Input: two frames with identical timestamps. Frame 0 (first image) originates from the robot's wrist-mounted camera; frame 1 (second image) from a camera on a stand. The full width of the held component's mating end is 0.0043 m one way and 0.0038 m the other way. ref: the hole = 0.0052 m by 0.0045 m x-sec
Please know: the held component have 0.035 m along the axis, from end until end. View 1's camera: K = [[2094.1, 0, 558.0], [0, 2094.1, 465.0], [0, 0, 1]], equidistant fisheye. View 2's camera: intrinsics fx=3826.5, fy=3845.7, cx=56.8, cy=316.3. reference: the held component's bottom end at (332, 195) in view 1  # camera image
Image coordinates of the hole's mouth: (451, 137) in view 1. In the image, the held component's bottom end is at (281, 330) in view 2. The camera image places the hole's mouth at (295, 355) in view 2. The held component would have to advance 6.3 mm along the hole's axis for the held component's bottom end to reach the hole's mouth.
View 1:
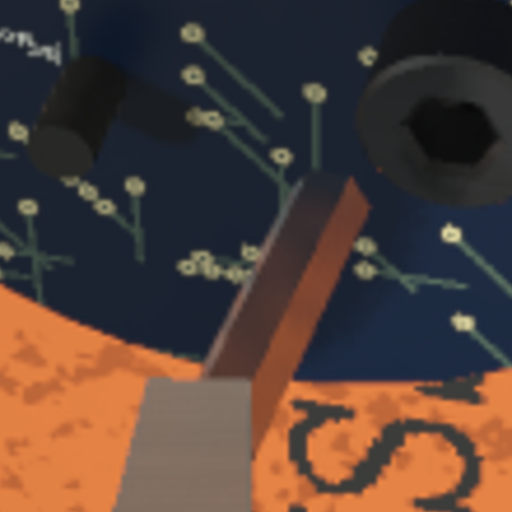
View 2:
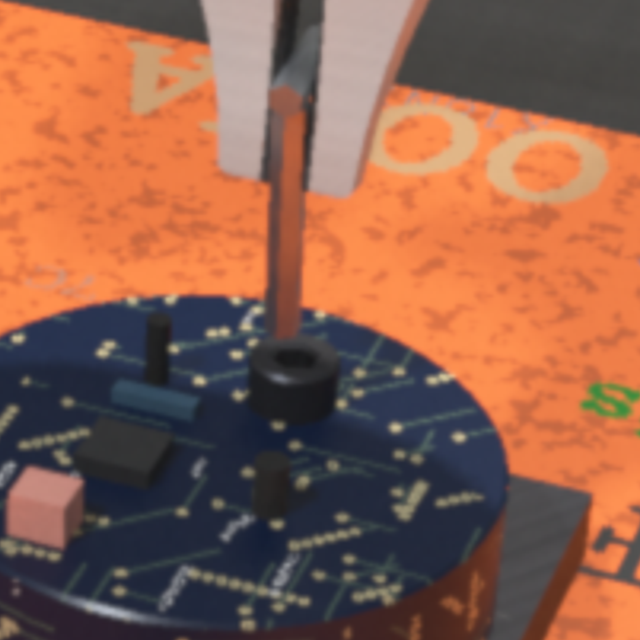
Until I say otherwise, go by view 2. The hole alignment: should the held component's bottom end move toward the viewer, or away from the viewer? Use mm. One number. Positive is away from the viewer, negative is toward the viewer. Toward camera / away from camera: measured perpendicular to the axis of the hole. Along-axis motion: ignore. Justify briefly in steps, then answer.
View 2: tip at (281, 330), hole at (295, 355)
View 1: tip at (332, 195), hole at (451, 137)
Let g be the gap along the axis, d the offset away from view 2's camera, and s the offset to the right in view 2
s ≈ -1.7 mm
In view 2 it looks 2.8 mm out along the axis: 0.85 g + 0.53 d = 2.8
In view 1 it looks -5.1 mm across the axis (right is positive): 0.9 d + 0.44 s = -5.1
Solving: g = 6.3 mm, d = -4.8 mm
Final answer: 4.8

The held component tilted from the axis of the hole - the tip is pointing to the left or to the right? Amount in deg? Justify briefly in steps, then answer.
Tip at (281, 330)
30 mm back along its center line: (290, 111)
If it were straight, that would be at (298, 99)
The difference has a component of 6.2 px to the left
At about 9.06 px/mm, that's 6.2 / 9.06 = 0.7 mm
Its back end leans asin(0.7 / 30) = 1° that way, so its tip points to the right
Final answer: right, 1 degree

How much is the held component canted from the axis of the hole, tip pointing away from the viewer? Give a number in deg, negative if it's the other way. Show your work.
If it were straight, the held component would be seen about 58° from end-on
It's seen about 53° from end-on
Its back end leans 58 - 53 = 5° toward the viewer, so its tip points away from the viewer
Final answer: 5

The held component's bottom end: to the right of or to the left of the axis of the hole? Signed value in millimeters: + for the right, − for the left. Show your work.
Tip at (281, 330), hole at (295, 355)
Gap along the axis ≈ 6.3 mm
Pushed straight in, it lands at (278, 376)
Its miss has a component of 14.7 px to the left
Scale that way ≈ 8.61 px/mm
Offset = 14.7 / 8.61 = 1.7 mm
Final answer: -1.7
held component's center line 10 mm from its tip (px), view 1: (269, 325)
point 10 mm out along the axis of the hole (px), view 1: (415, 261)
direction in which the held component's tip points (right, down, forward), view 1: [0.24, -0.73, 0.65]
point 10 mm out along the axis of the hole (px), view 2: (300, 281)
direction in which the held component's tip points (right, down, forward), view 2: [0.00, 0.80, 0.60]
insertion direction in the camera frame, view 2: [-0.03, 0.85, 0.53]
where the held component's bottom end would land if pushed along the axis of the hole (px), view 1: (358, 120)
